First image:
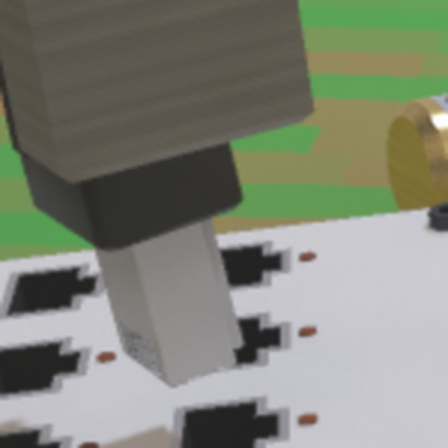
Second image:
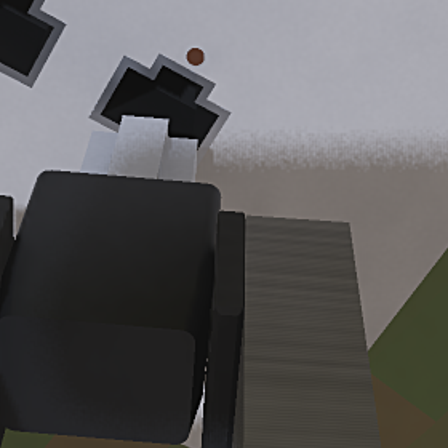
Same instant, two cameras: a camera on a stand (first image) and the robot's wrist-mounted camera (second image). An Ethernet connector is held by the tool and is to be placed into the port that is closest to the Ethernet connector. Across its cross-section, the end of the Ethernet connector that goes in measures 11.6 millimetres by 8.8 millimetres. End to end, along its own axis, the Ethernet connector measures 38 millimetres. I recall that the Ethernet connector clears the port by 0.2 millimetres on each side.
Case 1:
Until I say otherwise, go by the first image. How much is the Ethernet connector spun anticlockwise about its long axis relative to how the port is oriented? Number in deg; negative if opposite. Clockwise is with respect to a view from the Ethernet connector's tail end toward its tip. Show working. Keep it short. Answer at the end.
Across its tip, its midline runs from (135, 376) to (222, 343)
Matched to the port, that would run from (132, 368) to (226, 350)
So it's rolled about 26° anticlockwise
So: 26
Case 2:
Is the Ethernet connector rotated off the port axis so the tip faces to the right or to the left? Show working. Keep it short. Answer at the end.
Tip at (179, 359)
10 mm back along its center line: (152, 260)
If it were straight, that would be at (159, 259)
The difference has a component of 7.1 px to the left
At about 11.23 px/mm, that's 7.1 / 11.23 = 0.6 mm
Its tail end leans asin(0.6 / 10) = 3° that way, so its tip points to the right
So: right
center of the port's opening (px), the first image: (218, 433)
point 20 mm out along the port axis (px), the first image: (180, 234)
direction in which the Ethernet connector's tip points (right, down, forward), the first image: [0.14, 0.87, 0.47]
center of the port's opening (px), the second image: (159, 115)
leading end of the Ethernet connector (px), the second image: (144, 160)
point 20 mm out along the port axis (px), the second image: (146, 196)
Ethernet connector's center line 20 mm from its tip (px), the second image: (122, 260)
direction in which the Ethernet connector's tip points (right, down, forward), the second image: [0.04, -0.53, 0.84]
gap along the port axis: 7.9 mm
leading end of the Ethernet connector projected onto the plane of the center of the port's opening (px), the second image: (149, 130)
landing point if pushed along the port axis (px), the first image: (194, 435)
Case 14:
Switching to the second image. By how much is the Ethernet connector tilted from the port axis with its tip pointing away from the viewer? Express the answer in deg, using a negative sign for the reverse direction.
-3
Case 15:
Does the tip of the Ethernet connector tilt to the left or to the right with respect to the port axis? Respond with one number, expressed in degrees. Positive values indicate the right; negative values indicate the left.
1
